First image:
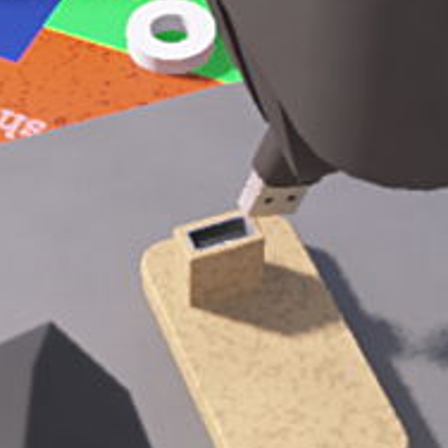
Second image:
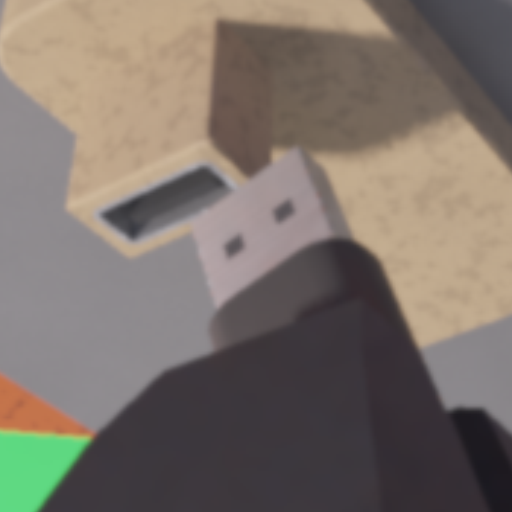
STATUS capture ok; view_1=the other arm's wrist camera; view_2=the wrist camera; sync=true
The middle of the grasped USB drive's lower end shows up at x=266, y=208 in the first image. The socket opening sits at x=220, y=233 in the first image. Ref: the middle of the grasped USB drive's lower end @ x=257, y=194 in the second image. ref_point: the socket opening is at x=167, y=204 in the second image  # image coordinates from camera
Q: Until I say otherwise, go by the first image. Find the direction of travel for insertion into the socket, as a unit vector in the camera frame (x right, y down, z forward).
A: [-0.02, 0.58, 0.81]

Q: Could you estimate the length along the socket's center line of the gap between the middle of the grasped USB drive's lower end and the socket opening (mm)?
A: 3.7 mm

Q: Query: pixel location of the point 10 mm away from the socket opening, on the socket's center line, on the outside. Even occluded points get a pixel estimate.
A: x=221, y=201

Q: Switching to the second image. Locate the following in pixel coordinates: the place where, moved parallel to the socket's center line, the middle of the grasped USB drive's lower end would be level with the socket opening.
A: x=258, y=163

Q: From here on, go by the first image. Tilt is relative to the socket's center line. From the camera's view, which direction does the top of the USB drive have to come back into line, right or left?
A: Left

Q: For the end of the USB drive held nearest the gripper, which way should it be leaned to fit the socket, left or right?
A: left

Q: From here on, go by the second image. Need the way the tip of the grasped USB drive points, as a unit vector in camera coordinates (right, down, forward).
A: [-0.30, -0.68, 0.67]

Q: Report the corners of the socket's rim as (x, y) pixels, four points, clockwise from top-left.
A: x=96, y=213, x=205, y=163, x=240, y=194, x=132, y=242

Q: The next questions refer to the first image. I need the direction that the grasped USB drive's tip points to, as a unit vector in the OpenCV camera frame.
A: [-0.30, 0.56, 0.77]

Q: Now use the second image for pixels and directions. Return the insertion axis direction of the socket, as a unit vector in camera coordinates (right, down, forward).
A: [-0.02, -0.76, 0.65]

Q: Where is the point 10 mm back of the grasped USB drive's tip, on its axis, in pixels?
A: x=287, y=277

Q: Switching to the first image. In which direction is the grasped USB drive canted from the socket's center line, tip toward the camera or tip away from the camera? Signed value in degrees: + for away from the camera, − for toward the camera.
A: -1

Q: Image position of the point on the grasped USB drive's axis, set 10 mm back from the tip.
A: x=283, y=177

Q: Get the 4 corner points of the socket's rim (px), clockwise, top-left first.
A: x=187, y=232, x=243, y=216, x=253, y=233, x=196, y=250

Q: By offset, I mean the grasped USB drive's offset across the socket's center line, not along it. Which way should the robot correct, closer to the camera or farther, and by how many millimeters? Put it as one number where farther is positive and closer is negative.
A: -4.2 mm

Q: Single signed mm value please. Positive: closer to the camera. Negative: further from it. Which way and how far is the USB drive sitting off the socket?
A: -4.2

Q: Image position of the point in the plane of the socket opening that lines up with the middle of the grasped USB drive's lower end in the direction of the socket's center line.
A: x=265, y=220
